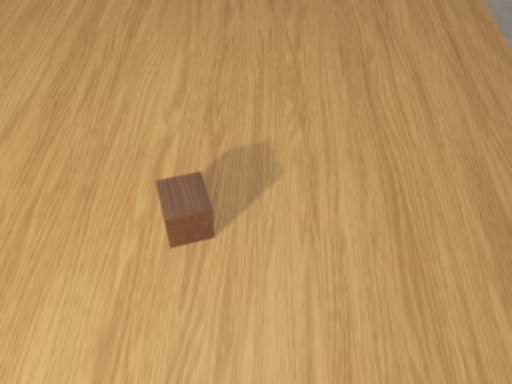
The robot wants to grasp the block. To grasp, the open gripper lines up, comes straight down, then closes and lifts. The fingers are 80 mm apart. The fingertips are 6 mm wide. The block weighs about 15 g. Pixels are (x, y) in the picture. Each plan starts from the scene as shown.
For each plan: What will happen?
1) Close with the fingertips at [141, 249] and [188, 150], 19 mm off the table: It slips out as the fingers close.
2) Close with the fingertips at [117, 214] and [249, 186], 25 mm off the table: It's held firmly, and lifts cleanly.
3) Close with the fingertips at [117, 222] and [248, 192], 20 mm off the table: It's held firmly, and lifts cleanly.
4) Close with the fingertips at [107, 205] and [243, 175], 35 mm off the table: The fingers miss it, and close on air.
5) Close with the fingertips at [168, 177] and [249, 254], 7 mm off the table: It slips out as the fingers close.
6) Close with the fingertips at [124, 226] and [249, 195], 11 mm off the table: It's held firmly, and lifts cleanly.
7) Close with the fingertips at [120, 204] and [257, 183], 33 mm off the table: The fingers miss it, and close on air.
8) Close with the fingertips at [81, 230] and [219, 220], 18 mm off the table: It slips out as the fingers close.
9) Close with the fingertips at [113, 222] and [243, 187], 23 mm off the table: It's held firmly, and lifts cleanly.
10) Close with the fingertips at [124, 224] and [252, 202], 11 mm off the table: It's held firmly, and lifts cleanly.
